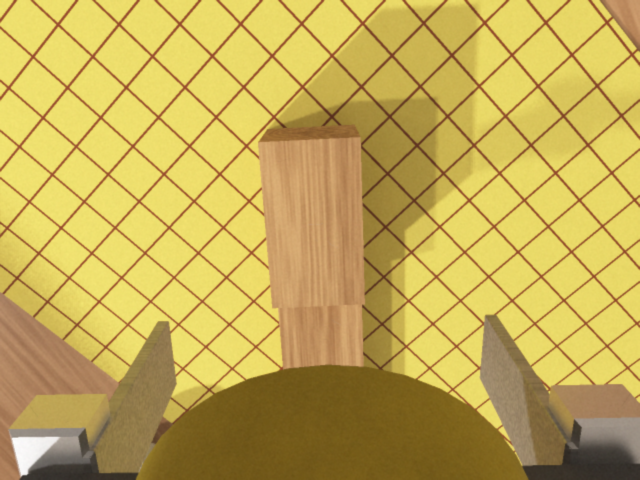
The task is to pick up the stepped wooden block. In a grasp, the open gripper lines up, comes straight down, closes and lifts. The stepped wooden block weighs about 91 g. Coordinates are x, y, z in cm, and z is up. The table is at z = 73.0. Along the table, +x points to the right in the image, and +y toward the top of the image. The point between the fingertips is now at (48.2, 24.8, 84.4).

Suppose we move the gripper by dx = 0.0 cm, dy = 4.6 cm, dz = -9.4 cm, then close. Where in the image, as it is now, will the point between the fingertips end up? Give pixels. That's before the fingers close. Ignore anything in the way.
(325, 125)

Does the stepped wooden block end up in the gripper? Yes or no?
Yes

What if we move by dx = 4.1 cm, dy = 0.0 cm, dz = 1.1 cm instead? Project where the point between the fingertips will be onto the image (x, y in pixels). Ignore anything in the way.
(498, 372)

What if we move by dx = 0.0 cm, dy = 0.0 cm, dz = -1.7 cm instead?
(326, 318)

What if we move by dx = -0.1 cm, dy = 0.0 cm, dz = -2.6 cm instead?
(322, 304)

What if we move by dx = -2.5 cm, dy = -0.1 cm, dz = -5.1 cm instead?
(254, 276)

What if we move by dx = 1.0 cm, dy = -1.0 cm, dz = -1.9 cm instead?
(360, 346)

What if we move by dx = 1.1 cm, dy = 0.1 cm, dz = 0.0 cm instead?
(368, 344)

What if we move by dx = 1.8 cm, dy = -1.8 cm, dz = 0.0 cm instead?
(391, 408)
